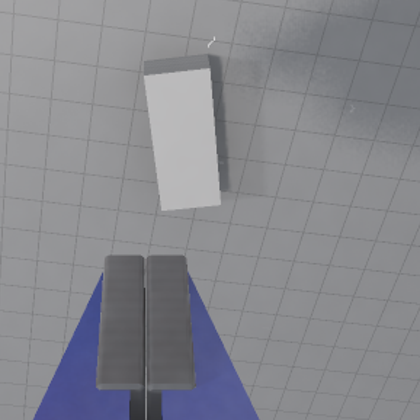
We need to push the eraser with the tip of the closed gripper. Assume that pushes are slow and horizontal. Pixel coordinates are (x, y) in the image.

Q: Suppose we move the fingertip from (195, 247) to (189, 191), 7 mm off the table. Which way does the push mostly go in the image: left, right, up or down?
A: up

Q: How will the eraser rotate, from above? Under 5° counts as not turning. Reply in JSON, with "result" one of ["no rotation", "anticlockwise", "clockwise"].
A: {"result": "no rotation"}
